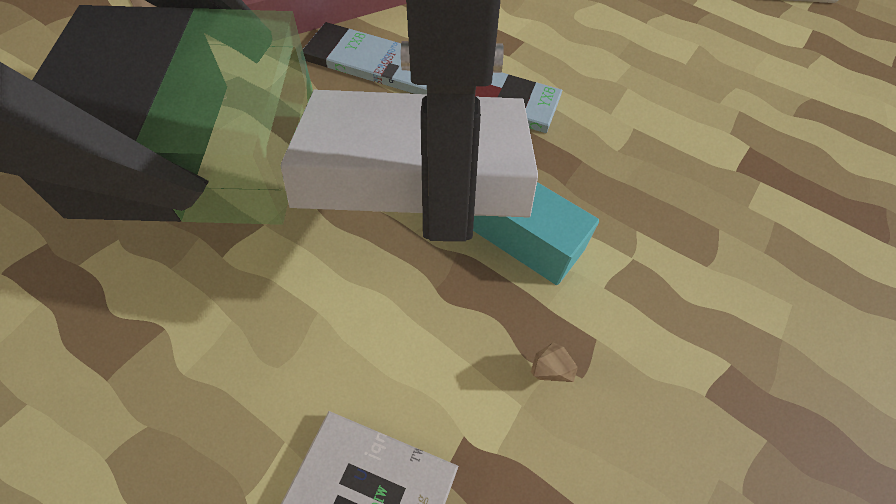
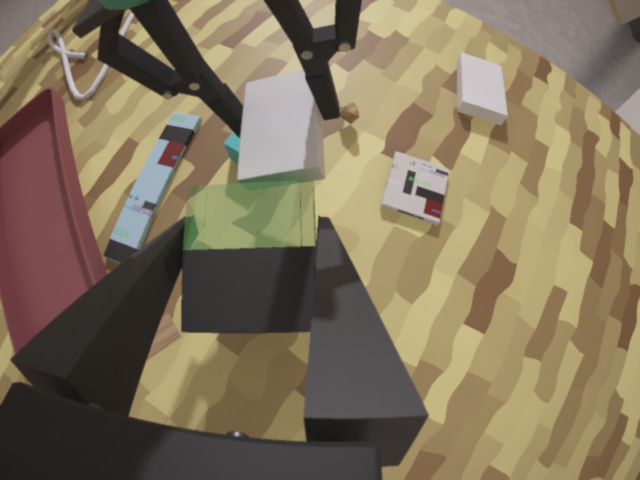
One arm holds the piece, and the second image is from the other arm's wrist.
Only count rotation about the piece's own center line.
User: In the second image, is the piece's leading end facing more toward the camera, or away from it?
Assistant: Toward
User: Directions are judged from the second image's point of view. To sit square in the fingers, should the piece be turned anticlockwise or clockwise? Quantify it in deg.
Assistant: 0.0 deg
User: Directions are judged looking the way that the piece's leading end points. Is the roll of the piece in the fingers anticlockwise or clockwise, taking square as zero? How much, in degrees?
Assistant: 0.0 deg
